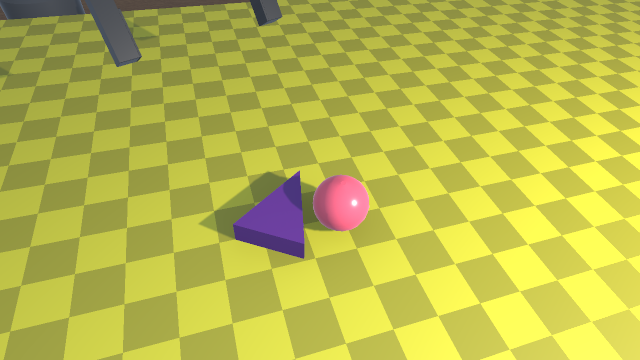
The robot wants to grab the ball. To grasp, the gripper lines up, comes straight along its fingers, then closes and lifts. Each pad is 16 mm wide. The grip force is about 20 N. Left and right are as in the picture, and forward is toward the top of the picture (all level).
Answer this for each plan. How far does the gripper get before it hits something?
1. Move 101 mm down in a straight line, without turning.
About 76 mm
